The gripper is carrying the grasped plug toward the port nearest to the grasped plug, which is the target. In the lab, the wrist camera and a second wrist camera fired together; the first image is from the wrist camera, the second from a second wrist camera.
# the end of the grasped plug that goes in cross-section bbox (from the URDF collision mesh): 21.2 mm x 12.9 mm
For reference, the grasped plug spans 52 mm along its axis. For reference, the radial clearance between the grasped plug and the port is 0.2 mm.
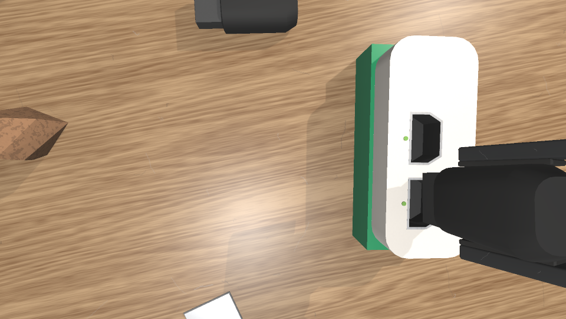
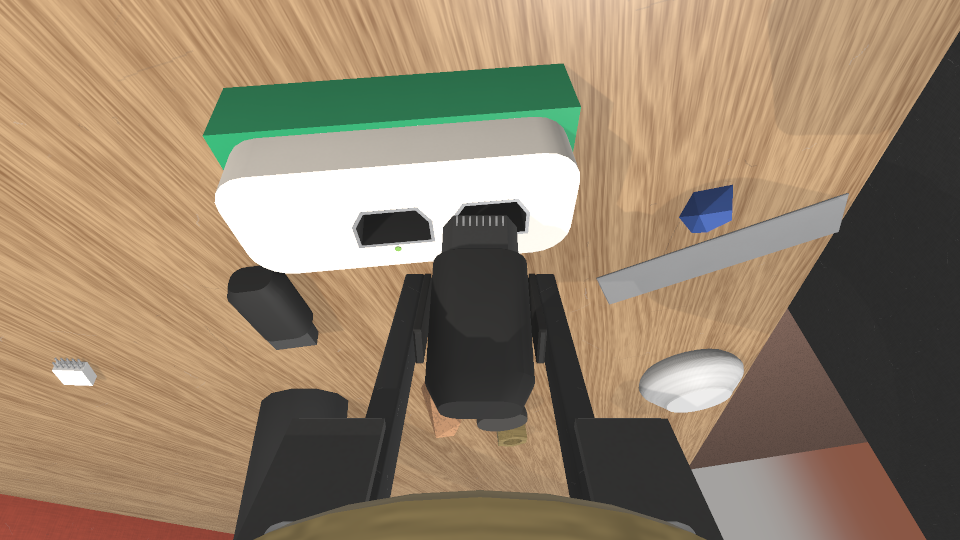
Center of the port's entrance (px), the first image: (423, 203)
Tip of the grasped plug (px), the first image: (437, 197)
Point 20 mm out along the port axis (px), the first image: (454, 214)
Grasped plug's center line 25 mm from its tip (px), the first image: (479, 203)
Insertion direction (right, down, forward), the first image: [-0.06, -0.04, 1.00]
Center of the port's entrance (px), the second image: (490, 219)
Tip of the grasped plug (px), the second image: (479, 229)
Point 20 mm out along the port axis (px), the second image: (499, 272)
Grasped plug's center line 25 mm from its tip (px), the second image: (479, 304)
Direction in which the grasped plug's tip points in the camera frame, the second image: [0.00, -0.83, 0.55]
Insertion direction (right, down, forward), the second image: [-0.10, -0.79, 0.60]
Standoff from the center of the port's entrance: 5.7 mm
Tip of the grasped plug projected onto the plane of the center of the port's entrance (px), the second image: (478, 215)
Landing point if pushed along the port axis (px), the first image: (429, 195)
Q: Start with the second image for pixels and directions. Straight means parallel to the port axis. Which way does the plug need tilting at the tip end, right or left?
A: Left
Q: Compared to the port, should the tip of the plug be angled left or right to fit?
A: Left.
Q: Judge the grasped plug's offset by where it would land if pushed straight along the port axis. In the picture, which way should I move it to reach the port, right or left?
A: right
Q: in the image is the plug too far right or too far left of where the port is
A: too far left
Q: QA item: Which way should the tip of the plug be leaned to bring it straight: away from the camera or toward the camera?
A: The tip should be leaned 3° away from the camera.
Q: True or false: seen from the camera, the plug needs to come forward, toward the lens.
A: False
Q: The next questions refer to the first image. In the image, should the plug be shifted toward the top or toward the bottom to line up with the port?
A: Toward the bottom
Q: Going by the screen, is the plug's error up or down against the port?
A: The error is up on the screen.
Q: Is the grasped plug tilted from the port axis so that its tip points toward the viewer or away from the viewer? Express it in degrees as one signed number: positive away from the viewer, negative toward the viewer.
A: 5
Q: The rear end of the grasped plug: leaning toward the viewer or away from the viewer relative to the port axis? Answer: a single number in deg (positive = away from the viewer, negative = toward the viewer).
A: -5
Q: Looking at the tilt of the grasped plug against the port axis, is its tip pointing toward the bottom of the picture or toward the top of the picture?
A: Down
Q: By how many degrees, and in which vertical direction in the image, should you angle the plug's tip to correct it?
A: 4° up
